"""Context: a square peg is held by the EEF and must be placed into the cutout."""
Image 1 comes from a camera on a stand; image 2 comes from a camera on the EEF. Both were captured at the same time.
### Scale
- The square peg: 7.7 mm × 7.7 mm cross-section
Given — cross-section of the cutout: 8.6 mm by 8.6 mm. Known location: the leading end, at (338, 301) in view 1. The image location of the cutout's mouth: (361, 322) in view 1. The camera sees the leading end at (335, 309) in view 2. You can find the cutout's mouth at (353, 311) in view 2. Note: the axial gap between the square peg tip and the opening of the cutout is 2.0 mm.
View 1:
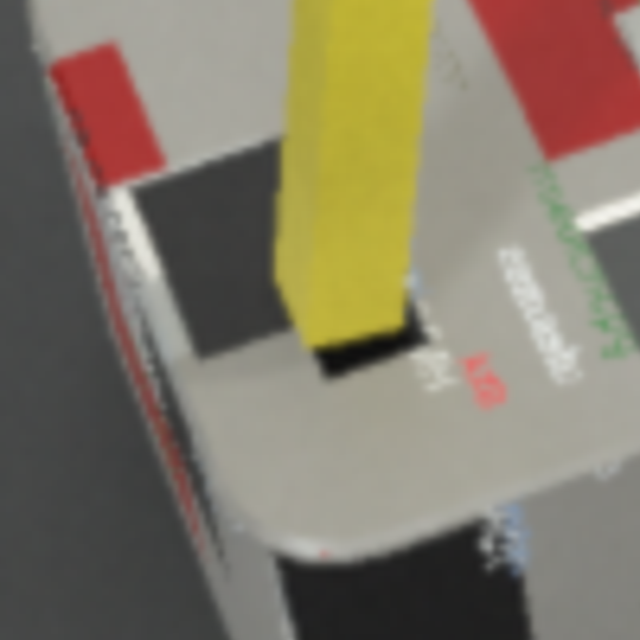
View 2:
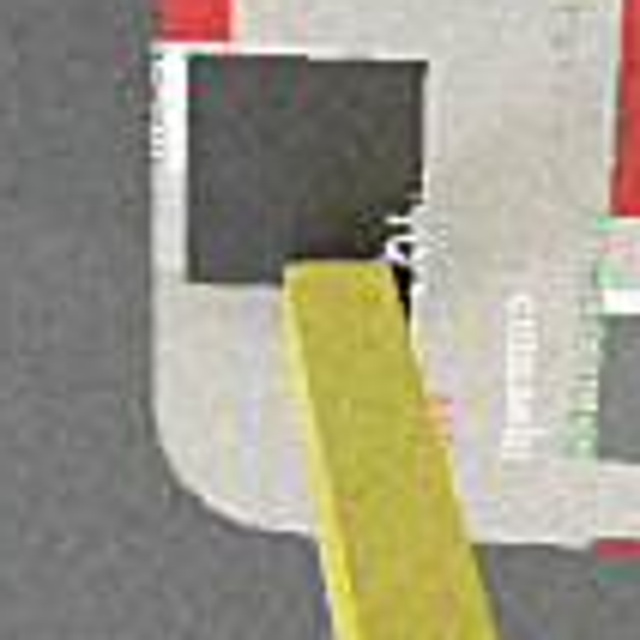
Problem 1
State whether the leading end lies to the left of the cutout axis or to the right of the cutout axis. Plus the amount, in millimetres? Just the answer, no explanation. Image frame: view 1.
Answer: left, 1.4 mm

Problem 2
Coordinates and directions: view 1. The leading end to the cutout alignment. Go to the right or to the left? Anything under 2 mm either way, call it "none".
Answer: none

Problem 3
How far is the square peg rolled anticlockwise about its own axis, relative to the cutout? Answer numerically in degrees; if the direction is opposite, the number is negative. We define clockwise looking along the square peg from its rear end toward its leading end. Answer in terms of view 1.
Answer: 0

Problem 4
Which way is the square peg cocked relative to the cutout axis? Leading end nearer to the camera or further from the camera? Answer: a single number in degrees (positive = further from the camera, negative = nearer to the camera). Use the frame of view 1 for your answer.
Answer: -2

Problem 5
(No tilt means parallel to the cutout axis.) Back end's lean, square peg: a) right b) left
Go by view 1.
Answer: a

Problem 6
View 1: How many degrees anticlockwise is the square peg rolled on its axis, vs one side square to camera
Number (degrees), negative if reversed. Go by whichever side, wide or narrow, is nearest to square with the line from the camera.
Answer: 22

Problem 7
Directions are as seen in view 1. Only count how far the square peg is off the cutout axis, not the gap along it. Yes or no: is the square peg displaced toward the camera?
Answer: No

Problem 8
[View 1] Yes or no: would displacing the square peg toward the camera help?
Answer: Yes
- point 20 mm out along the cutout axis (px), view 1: (328, 157)
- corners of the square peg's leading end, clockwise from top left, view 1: (274, 275), (370, 254), (402, 326), (305, 348)
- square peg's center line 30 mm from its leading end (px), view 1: (360, 23)
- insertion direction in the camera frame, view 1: [0.02, 0.69, 0.72]
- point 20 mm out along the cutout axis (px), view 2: (332, 451)
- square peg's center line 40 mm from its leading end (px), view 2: (409, 620)
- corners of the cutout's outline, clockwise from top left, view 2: (296, 256), (412, 262), (409, 364), (294, 359)
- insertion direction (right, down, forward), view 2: [0.02, -0.37, 0.93]
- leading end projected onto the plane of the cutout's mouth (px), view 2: (337, 297)
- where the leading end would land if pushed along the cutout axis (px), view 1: (341, 317)
